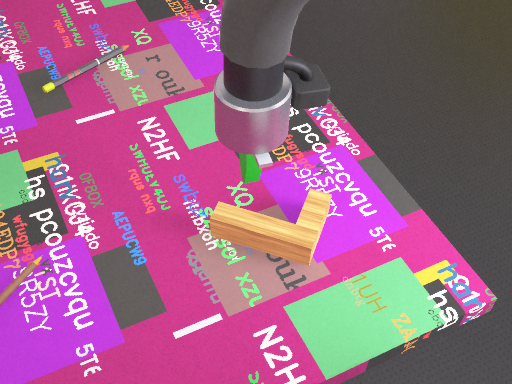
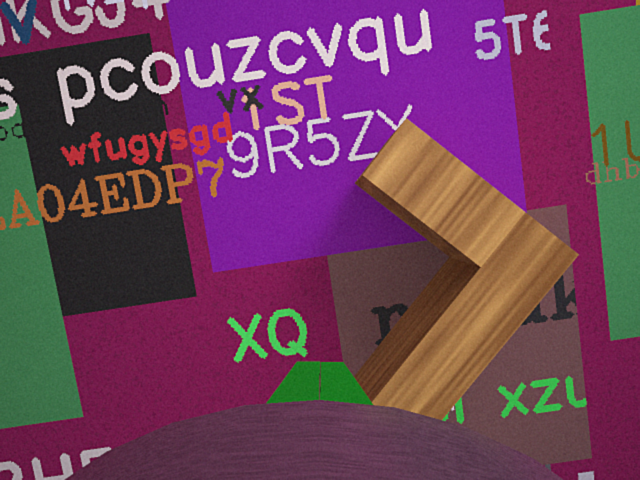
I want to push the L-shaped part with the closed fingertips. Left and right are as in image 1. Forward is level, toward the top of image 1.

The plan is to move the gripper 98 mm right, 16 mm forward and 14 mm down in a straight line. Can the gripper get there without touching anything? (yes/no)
yes
